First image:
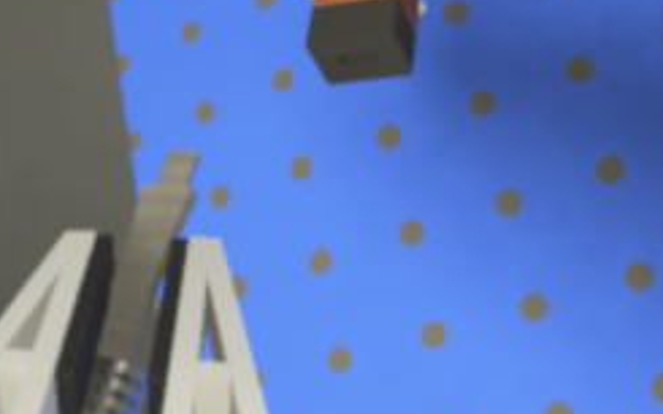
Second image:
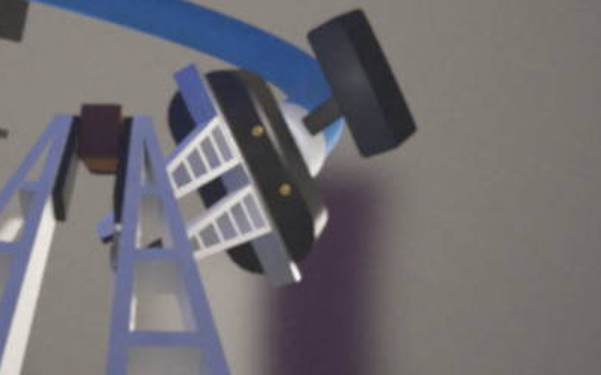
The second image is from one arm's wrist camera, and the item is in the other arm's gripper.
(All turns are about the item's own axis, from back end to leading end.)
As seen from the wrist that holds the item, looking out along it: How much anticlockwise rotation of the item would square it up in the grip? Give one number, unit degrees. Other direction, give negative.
-25.7
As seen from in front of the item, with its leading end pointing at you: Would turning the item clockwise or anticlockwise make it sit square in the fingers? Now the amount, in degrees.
Anticlockwise, 25.7 degrees
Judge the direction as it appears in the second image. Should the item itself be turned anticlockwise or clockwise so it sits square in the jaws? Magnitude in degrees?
Anticlockwise, 25.7 degrees
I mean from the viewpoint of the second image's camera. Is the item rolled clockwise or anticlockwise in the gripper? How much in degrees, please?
Clockwise, 25.7 degrees
